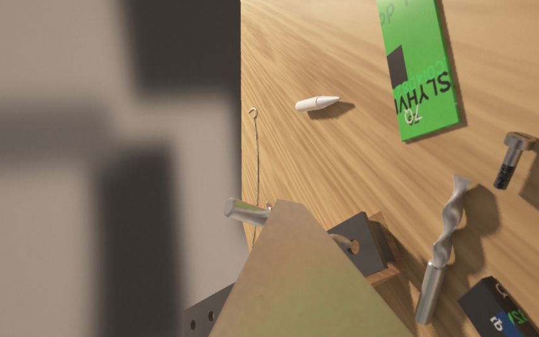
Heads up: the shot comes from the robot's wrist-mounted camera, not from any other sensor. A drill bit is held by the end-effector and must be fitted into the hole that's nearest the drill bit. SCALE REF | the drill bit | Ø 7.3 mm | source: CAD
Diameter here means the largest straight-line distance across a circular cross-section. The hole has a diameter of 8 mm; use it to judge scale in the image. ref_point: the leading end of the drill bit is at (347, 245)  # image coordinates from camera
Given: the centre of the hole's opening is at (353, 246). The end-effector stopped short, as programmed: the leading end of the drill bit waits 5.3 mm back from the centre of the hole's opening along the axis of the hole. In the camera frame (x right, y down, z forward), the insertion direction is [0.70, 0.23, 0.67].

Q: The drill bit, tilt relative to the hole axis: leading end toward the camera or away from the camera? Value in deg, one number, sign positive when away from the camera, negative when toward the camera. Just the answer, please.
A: 0
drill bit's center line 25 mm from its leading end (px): (316, 235)
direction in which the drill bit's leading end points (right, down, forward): [0.69, 0.37, 0.62]
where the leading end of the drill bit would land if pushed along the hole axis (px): (353, 245)
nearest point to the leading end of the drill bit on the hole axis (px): (347, 246)
